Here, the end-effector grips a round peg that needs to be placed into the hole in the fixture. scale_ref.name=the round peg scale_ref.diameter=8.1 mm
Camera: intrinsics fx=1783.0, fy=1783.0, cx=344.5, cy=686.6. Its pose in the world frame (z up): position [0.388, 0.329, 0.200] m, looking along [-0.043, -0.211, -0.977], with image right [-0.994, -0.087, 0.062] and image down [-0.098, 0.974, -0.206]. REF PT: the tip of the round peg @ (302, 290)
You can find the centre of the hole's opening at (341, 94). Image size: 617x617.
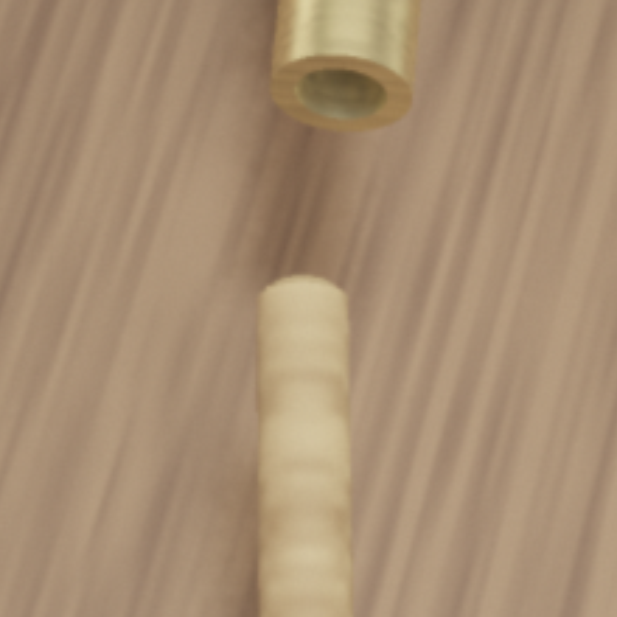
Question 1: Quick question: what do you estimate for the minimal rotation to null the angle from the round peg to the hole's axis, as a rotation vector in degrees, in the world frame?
[1, 0, -6]
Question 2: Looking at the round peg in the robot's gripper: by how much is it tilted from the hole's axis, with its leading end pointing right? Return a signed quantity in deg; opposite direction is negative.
-6.0
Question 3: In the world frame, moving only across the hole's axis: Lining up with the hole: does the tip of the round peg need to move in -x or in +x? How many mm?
1.8 mm -x
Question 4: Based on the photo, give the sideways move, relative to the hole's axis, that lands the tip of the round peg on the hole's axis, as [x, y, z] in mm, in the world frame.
[-1.8, 0.0, -0.1]
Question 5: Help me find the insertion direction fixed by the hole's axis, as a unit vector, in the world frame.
[0.00, -1.00, 0.00]
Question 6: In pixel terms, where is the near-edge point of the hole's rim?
(343, 69)
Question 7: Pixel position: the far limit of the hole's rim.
(338, 118)
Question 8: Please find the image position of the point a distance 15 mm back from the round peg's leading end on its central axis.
(304, 453)
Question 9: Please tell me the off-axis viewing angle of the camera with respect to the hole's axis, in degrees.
59.5
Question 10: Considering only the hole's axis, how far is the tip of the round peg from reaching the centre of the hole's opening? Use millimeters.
19.5 mm
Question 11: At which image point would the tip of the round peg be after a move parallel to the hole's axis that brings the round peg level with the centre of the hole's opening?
(321, 91)
